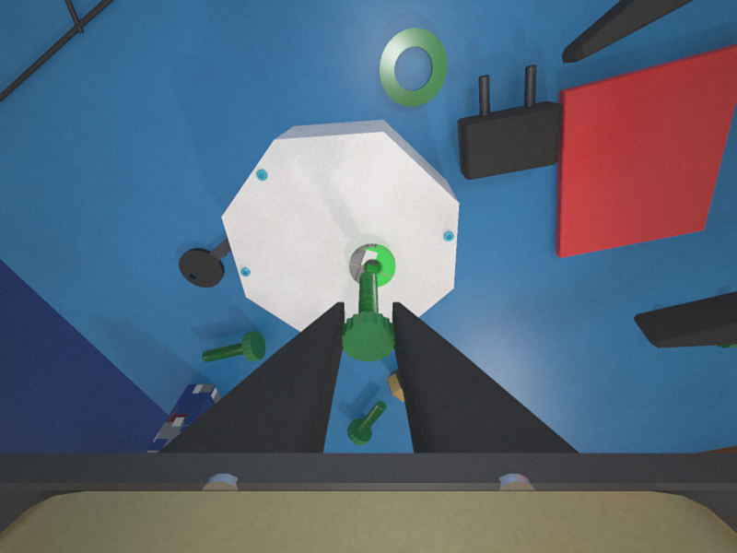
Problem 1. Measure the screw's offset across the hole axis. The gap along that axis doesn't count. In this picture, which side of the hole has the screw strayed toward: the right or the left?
It has strayed toward the left.

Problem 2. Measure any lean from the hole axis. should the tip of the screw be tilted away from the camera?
yes

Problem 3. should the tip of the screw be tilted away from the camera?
yes

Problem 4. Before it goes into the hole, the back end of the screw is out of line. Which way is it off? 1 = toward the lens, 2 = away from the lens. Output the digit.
2

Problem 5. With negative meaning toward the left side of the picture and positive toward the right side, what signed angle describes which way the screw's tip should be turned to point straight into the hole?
+2°

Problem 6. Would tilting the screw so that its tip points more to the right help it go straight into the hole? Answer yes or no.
yes

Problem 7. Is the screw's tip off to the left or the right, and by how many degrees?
The left, 2°
